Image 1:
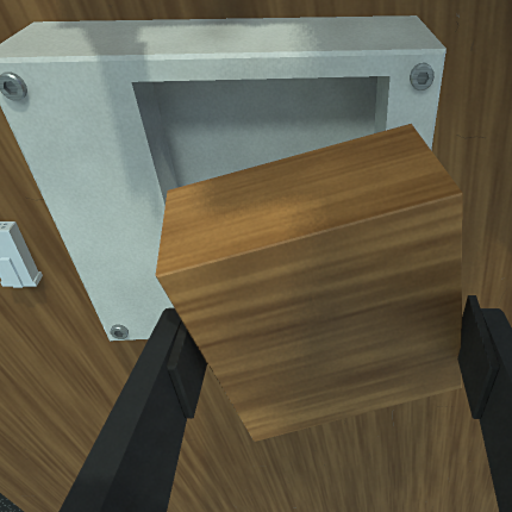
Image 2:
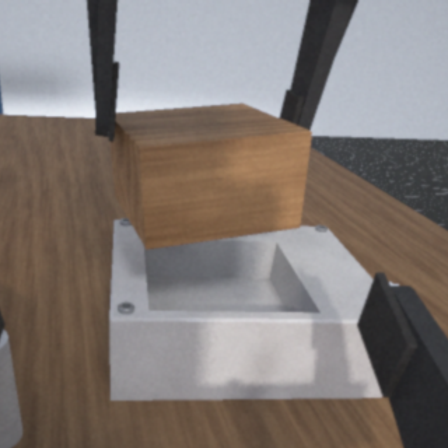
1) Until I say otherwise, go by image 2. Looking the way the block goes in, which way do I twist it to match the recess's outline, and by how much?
Clockwise, 11.3°
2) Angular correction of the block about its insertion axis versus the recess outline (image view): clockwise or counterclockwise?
clockwise
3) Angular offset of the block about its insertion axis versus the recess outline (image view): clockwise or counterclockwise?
counterclockwise
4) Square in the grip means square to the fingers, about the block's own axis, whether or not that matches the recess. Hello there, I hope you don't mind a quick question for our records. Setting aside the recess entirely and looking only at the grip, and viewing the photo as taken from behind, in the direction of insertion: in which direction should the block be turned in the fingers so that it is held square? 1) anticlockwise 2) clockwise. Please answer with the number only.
2
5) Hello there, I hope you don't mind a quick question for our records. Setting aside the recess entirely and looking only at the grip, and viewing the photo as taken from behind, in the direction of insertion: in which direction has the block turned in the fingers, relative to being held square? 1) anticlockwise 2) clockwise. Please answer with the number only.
1
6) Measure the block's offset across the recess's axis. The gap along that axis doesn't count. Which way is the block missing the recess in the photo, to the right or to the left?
It's missing it to the left.
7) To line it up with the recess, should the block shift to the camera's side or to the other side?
the camera's side
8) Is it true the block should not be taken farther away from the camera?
Yes
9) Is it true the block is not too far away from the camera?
No
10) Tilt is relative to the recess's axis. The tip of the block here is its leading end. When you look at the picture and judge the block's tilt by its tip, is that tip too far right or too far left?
The tip is too far right.
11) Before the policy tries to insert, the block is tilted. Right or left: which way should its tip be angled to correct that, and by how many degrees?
Left, 5.2 degrees
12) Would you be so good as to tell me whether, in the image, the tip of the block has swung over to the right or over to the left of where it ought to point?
It has swung 5.2° over to the right.
